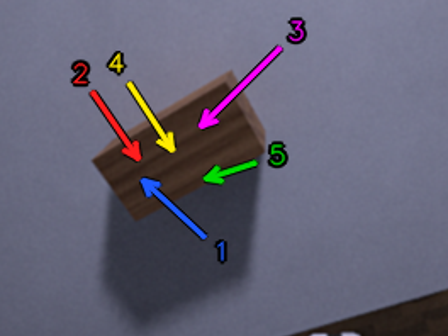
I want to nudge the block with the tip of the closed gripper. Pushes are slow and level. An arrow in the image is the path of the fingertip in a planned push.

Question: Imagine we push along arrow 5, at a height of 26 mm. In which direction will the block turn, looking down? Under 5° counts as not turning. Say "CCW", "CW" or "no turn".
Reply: no turn
